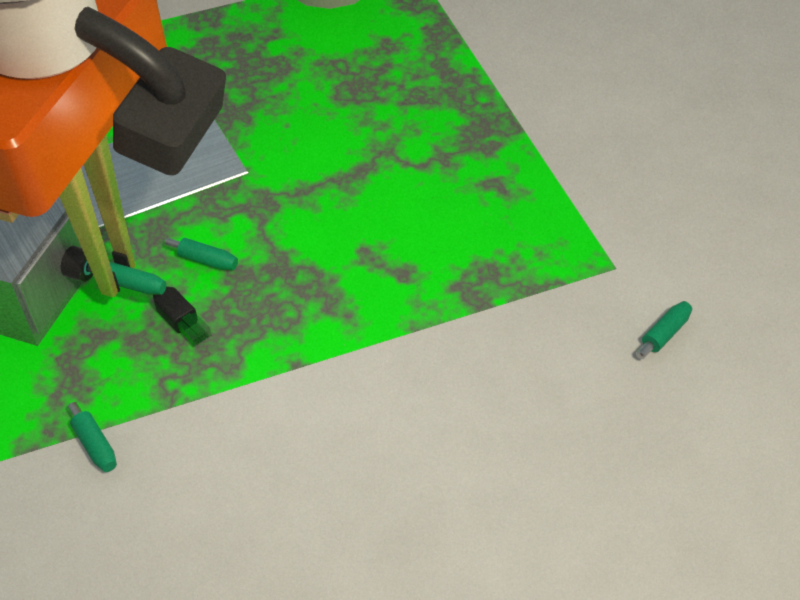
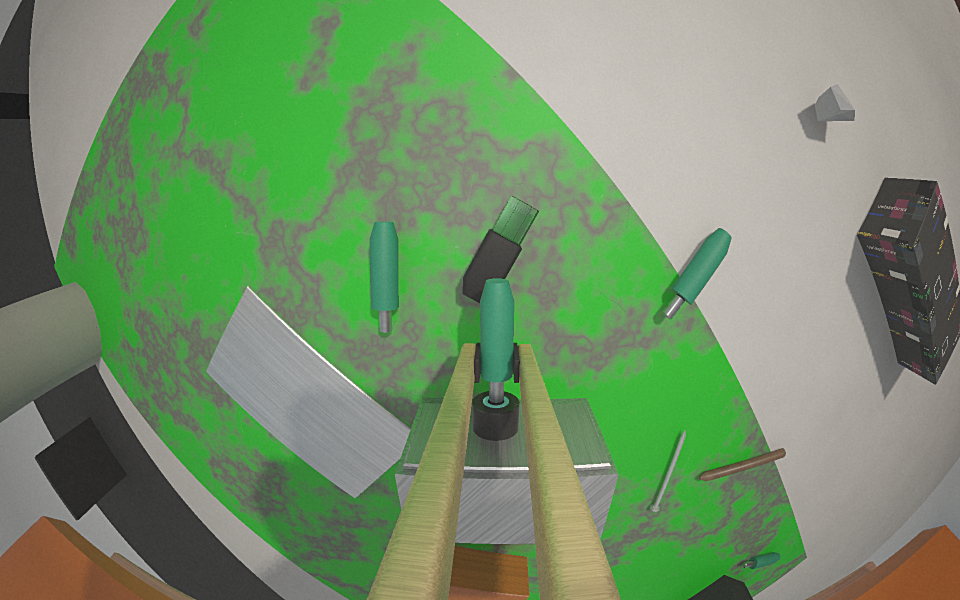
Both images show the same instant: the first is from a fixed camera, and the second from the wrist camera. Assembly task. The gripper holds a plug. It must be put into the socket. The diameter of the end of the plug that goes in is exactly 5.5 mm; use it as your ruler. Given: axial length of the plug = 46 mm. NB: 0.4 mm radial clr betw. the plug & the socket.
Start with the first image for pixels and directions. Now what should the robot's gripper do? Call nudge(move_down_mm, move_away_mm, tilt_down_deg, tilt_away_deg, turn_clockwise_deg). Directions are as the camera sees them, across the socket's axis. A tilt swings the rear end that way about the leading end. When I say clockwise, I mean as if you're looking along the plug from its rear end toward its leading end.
nudge(-0.1, 0.1, 0, 0, 0)
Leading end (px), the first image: (89, 266)
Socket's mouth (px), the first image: (88, 266)
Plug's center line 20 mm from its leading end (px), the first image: (121, 275)
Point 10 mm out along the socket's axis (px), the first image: (104, 271)
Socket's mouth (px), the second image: (495, 401)
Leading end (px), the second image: (496, 400)
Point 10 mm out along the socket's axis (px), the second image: (496, 377)
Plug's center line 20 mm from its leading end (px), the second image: (496, 352)
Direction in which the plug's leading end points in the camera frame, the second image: [0.01, 0.97, 0.26]
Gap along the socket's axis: 0 mm
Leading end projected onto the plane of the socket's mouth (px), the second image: (496, 401)
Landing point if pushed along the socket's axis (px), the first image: (88, 266)
